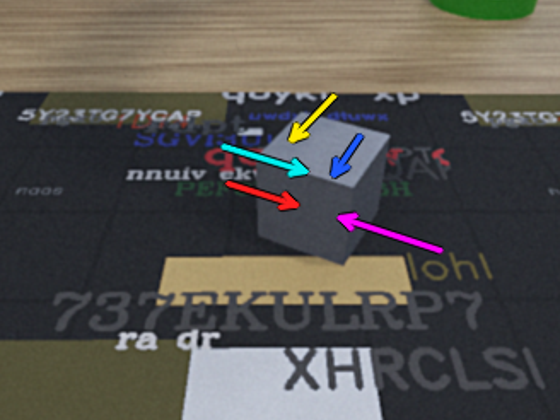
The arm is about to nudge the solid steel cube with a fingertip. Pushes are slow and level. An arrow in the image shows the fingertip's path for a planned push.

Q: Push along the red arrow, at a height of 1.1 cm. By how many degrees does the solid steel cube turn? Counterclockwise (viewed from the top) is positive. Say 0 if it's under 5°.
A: 26
